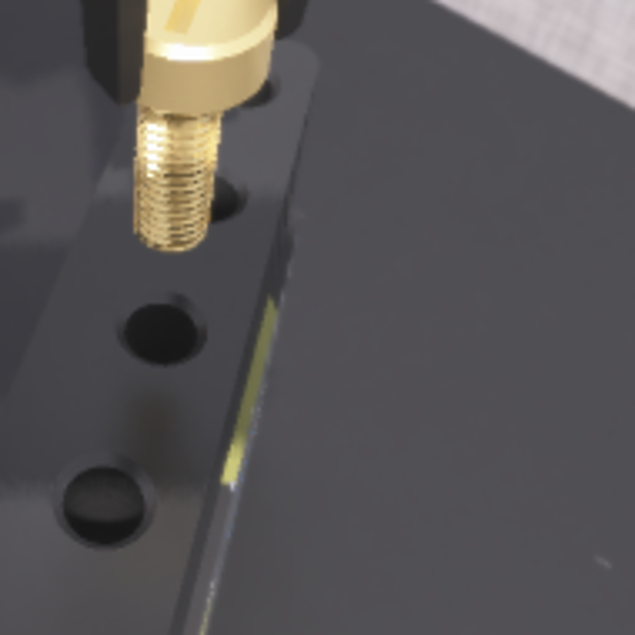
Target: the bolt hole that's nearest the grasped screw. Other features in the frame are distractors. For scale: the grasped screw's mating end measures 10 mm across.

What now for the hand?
It's lined up and straight, so slide it straight in.
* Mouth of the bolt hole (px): (161, 327)
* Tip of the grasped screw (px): (169, 225)
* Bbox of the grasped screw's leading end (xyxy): [133, 198, 206, 253]
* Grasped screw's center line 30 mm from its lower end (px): (185, 52)
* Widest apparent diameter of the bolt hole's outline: 74 px
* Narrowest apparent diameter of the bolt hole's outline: 60 px
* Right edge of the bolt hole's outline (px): (198, 331)
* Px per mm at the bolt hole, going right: 6.9
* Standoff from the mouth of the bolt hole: 22.7 mm
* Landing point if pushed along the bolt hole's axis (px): (160, 326)
